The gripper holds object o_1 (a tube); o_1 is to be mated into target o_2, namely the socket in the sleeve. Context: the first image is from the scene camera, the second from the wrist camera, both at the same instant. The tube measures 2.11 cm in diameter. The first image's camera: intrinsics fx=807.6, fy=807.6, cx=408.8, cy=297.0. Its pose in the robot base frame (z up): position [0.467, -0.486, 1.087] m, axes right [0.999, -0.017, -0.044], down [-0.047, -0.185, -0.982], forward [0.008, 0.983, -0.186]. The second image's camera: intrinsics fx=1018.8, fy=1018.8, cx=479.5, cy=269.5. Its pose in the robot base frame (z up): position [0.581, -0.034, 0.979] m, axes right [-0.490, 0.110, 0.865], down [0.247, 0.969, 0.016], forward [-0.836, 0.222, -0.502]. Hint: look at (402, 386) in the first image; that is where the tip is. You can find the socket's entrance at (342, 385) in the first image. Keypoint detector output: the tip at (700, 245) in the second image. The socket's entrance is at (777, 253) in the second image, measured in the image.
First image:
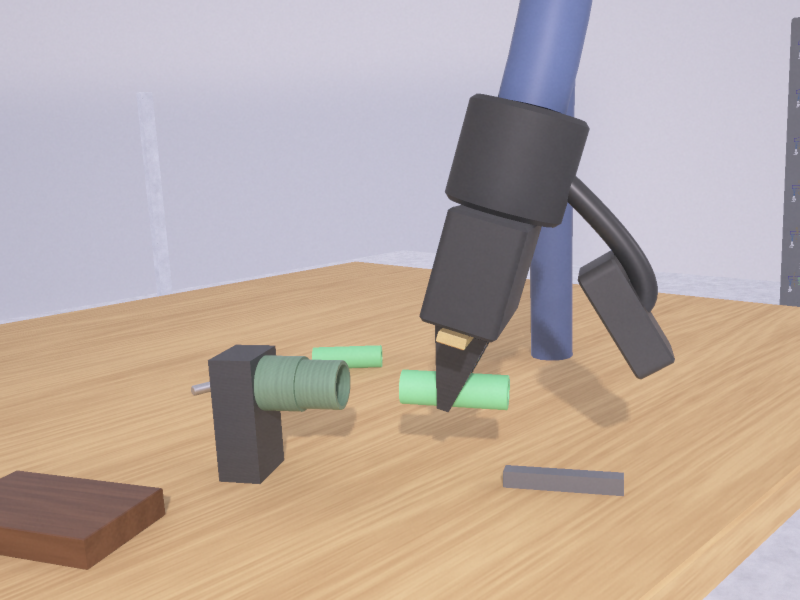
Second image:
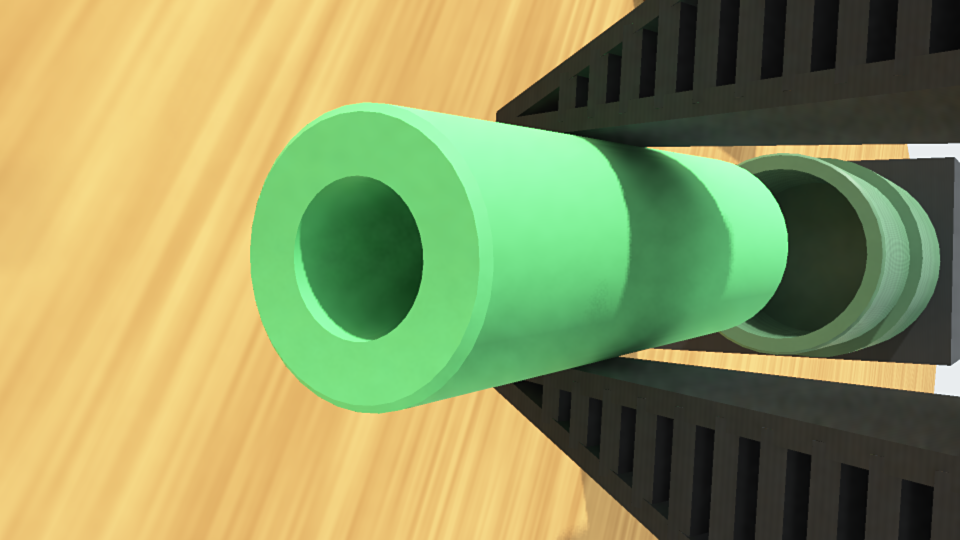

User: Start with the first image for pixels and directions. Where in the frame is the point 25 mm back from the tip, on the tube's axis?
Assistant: (442, 388)
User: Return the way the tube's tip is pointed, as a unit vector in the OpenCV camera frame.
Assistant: [-0.98, -0.04, 0.19]
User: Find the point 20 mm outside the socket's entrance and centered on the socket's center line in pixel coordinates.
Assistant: (373, 385)
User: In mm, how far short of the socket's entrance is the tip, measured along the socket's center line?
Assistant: 39 mm
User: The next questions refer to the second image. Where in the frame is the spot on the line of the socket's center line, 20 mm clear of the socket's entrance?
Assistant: (741, 250)
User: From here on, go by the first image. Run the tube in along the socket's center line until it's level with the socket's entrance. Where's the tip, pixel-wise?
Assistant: (342, 384)
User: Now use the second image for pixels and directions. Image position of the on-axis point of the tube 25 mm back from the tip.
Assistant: (612, 249)
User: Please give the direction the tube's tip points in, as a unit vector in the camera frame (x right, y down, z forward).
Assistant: [0.54, -0.03, 0.84]
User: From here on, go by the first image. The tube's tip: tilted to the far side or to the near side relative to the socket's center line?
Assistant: Near side
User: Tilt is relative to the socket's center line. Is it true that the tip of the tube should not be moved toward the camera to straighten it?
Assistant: Yes
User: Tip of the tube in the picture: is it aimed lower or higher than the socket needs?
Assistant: higher
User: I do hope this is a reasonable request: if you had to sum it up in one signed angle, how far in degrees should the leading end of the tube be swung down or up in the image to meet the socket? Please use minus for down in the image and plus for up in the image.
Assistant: -2°
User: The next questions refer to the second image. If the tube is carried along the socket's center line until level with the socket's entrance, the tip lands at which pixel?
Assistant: (779, 253)
